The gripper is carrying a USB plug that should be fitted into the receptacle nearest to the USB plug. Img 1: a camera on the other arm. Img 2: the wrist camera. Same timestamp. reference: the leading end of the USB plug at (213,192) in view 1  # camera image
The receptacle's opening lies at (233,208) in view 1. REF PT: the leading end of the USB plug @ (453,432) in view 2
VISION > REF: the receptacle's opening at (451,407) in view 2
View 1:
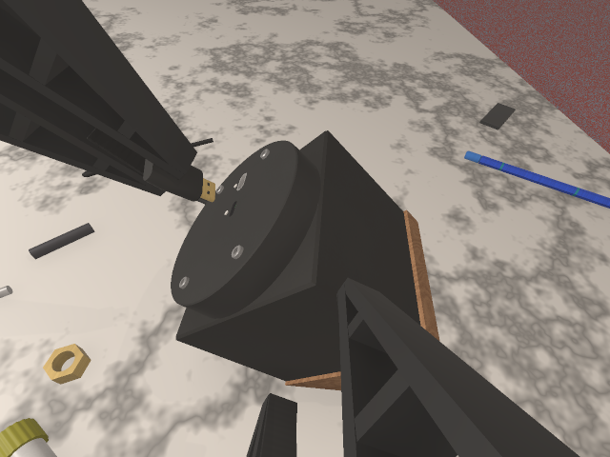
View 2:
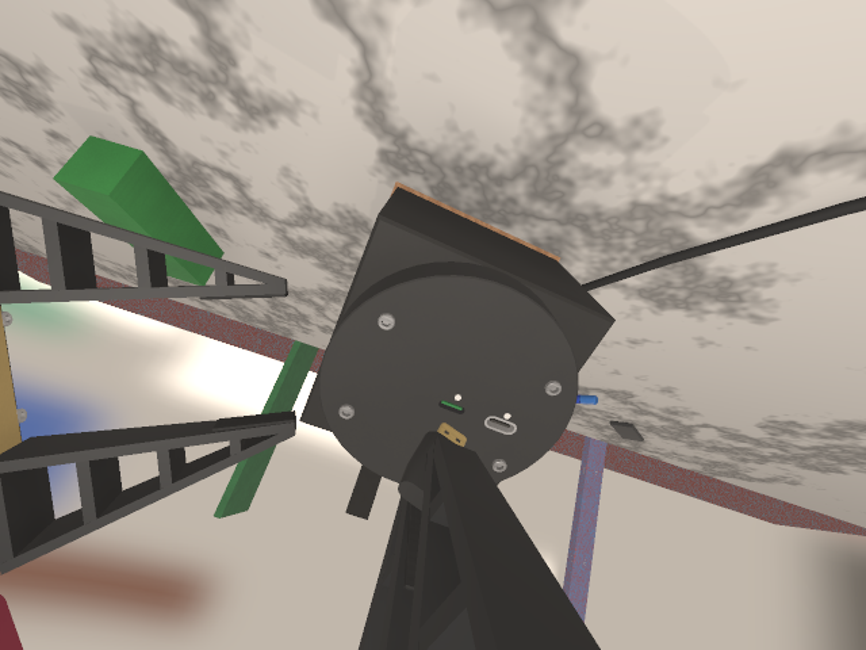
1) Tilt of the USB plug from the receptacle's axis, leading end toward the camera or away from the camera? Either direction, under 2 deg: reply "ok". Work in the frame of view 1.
Away
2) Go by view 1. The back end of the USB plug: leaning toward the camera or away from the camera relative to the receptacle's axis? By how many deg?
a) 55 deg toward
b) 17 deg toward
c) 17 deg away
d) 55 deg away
b
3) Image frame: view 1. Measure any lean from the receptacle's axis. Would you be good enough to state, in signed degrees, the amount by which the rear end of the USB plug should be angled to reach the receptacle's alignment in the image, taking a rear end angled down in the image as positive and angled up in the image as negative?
-11°
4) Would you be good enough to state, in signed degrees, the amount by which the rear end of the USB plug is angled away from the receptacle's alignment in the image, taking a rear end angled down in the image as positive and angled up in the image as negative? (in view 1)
+11°
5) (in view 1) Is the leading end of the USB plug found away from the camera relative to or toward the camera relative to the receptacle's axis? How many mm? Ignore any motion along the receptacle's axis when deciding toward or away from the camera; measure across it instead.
0 mm
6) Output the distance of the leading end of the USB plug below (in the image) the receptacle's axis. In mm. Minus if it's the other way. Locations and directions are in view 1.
-1
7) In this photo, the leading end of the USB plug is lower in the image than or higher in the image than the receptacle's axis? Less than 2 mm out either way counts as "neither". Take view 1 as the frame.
neither
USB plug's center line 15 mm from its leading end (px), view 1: (178,177)
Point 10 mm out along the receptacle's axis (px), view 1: (212,194)
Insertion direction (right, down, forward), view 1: [0.67, 0.52, 0.53]
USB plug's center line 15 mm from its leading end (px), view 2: (435,468)
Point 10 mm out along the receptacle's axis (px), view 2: (453,429)
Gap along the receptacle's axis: 10 mm
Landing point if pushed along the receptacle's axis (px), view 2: (452,409)
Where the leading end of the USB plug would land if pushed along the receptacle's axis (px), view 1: (234,207)
